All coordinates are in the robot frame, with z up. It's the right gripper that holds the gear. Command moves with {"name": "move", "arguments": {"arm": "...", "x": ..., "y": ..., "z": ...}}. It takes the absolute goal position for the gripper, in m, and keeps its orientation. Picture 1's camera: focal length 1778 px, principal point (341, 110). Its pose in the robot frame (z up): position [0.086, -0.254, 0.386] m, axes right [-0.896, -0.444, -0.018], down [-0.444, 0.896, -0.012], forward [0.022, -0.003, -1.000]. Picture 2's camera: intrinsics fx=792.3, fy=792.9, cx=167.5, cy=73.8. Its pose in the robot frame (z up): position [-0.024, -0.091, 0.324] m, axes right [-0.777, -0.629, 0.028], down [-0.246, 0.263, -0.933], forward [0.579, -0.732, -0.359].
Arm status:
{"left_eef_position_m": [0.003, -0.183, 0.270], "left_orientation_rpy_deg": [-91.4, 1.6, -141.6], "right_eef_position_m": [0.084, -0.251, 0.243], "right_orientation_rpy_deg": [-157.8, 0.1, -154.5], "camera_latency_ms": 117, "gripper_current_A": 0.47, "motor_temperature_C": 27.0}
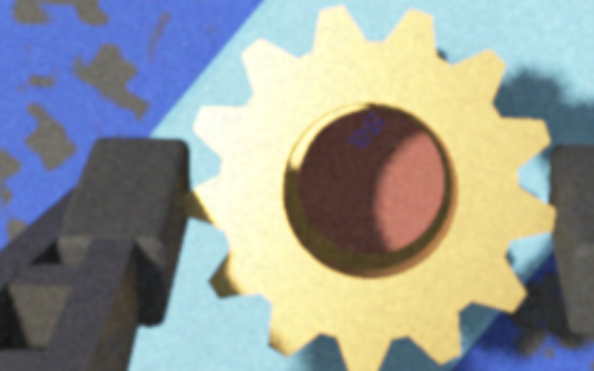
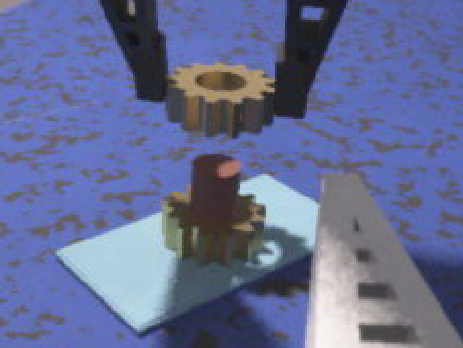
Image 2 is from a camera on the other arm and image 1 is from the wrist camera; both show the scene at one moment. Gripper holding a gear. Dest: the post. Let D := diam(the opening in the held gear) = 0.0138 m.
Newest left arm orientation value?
[-91.4, 1.6, -141.6]
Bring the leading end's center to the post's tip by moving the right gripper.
{"name": "move", "arguments": {"arm": "right", "x": 0.084, "y": -0.251, "z": 0.228}}
